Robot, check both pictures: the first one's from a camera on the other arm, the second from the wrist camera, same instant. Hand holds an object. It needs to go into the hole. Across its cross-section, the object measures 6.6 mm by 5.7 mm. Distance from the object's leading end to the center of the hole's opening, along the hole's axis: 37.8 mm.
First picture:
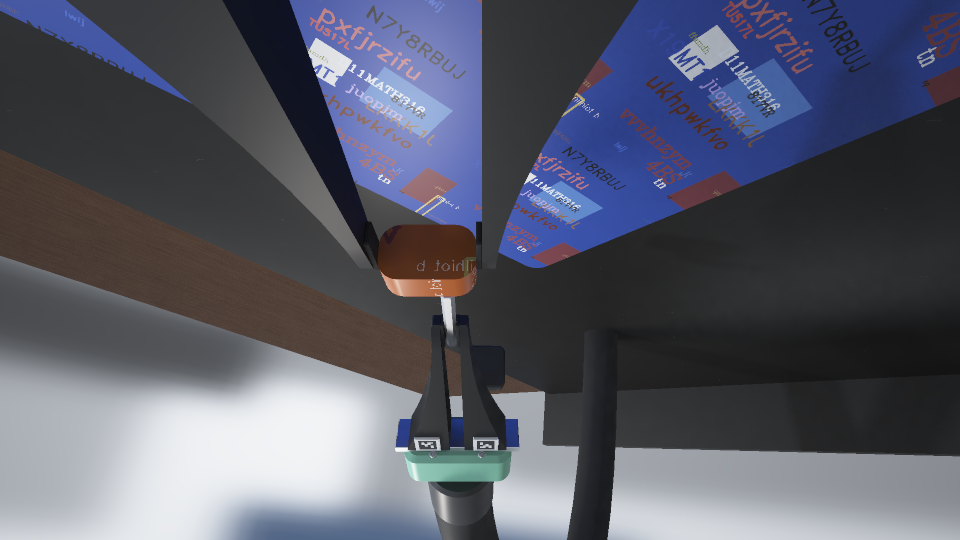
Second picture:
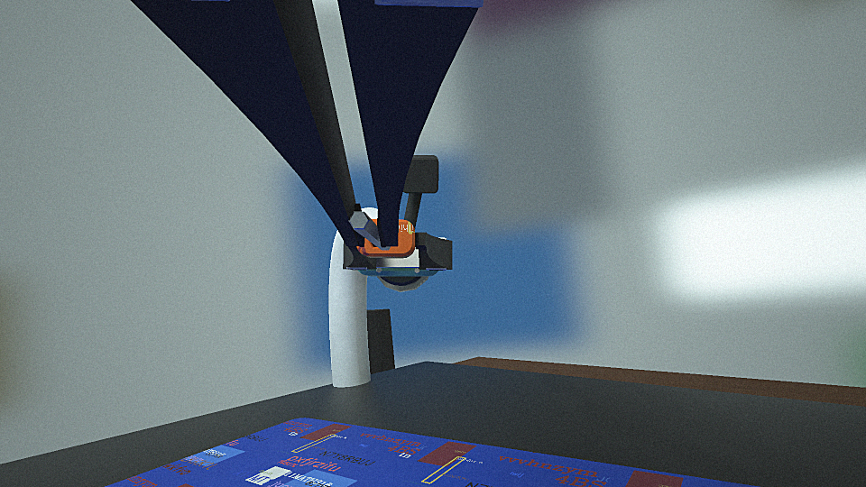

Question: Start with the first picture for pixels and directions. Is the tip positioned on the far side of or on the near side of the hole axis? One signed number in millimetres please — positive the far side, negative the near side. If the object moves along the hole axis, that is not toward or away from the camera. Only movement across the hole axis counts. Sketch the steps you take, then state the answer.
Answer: Tip at (447, 292), hole at (418, 265)
Gap along the axis ≈ 37.8 mm
Pushed straight in, it lands at (440, 253)
Its miss has a component of 7.6 px to the far side
Scale that way ≈ 2.33 px/mm
Offset = 7.6 / 2.33 = 3.3 mm
=> 3.3
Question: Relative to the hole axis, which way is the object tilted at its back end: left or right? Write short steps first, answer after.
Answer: Tip at (447, 292)
50 mm back along its center line: (450, 328)
If it were straight, that would be at (453, 328)
The difference has a component of 2.6 px left
At about 1.82 px/mm, that's 2.6 / 1.82 = 1.4 mm
Its back end leans asin(1.4 / 50) = 2° that way, so its tip points right
=> Left
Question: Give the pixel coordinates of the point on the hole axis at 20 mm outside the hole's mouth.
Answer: (424, 287)
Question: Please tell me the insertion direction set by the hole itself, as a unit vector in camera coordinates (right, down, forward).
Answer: [0.00, -0.42, -0.91]
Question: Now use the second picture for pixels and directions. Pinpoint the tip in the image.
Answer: (385, 244)
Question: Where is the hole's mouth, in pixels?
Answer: (376, 241)
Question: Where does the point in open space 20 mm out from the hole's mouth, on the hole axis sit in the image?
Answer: (372, 237)
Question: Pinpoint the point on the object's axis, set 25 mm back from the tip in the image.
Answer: (378, 238)
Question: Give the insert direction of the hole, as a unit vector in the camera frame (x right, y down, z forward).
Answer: [-0.03, 0.08, 1.00]
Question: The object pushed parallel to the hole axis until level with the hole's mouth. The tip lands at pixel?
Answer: (390, 251)
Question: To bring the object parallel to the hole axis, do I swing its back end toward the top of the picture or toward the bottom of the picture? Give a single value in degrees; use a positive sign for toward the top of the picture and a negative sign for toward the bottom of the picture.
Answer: 0
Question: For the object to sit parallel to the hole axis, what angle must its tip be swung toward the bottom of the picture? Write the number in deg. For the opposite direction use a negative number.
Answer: 0
